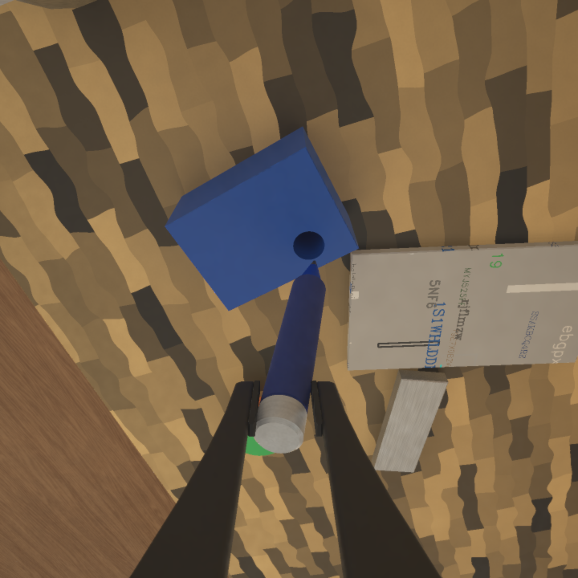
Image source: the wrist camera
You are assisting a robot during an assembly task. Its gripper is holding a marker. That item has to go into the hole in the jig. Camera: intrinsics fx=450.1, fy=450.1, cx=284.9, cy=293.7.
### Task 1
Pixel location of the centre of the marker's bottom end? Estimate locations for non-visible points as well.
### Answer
x=314, y=261

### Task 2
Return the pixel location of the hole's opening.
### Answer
x=308, y=245

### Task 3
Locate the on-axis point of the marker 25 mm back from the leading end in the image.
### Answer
x=308, y=290

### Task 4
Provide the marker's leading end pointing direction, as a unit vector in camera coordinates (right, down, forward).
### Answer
[0.15, -0.53, 0.84]

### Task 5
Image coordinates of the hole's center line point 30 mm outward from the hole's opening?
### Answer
x=312, y=279

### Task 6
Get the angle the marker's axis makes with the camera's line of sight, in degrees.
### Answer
28

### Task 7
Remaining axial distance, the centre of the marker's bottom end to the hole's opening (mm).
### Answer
4.5 mm

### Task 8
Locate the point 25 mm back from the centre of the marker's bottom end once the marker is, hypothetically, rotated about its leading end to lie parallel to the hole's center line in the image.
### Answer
x=318, y=290

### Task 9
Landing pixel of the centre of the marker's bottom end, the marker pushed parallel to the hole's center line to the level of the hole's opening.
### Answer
x=314, y=257

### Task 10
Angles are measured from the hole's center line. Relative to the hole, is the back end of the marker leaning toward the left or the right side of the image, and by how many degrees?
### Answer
Toward the left side, 9 degrees

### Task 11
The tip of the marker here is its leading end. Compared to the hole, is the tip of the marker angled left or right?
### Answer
Right.

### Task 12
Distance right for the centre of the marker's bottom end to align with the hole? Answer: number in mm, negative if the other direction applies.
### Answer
-1.7

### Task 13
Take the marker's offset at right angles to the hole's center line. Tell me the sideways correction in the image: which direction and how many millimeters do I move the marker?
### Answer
Left, 1.7 mm

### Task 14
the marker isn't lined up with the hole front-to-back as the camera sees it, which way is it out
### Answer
back, away from the camera

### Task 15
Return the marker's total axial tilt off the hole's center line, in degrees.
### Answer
9
